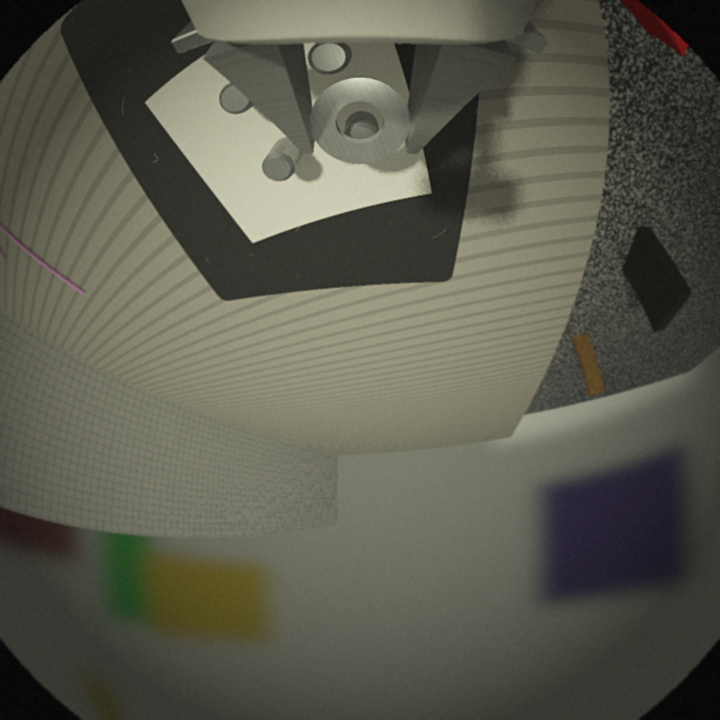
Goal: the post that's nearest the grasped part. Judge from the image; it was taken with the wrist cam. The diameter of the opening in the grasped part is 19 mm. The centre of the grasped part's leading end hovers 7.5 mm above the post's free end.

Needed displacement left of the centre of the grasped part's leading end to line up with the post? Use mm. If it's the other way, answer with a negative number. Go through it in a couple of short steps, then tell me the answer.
Leading end at [360, 119], post at [361, 139]
Gap along the axis ≈ 7.5 mm
Pushed straight on, it lands at [360, 115]
Its miss has a component of 1.7 px left
Scale that way ≈ 2.29 px/mm
Offset = 1.7 / 2.29 = 0.7 mm
So: -0.7
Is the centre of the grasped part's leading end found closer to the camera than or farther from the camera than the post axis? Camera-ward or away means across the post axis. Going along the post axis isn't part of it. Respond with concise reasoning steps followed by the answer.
Leading end at [360, 119], post at [361, 139]
Gap along the axis ≈ 7.5 mm
Pushed straight on, it lands at [360, 115]
Its miss has a component of 24.4 px closer to the camera
Scale that way ≈ 1.96 px/mm
Offset = 24.4 / 1.96 = 12.4 mm
So: closer
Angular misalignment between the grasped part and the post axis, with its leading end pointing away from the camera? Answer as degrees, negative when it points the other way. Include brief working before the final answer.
If it were straight, the grasped part would be seen about 15° from end-on
It's seen about 13° from end-on
Its rear end leans 15 - 13 = 2° closer to the camera, so its leading end points farther from the camera
So: 2
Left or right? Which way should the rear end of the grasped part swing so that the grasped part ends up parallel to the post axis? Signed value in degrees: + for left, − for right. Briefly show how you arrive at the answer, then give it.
Leading end at [360, 119]
10 mm back along its center line: [359, 124]
If it were straight, that would be at [360, 125]
The difference has a component of 0.1 px left
At about 2.65 px/mm, that's 0.1 / 2.65 = 0.0 mm
Its rear end leans asin(0.0 / 10) = 0° that way
So: 0
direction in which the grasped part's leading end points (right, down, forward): [0.00, -0.88, 0.48]
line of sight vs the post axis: 19 degrees
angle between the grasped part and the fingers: 62 degrees
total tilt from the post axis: 2 degrees
